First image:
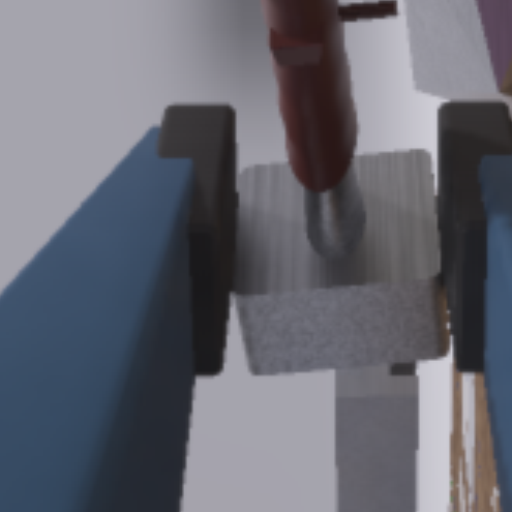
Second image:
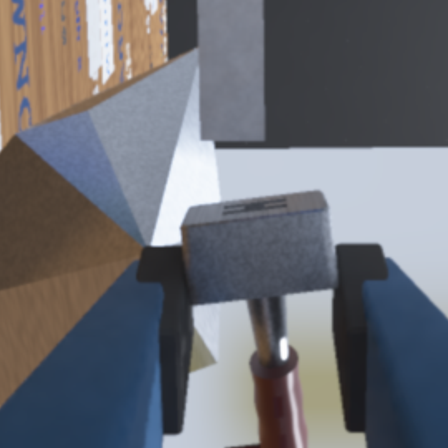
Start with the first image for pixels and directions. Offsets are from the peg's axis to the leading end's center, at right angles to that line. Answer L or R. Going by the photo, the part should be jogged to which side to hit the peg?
R
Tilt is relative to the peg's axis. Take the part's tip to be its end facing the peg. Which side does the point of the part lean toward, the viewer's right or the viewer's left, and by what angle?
The viewer's right, 6°
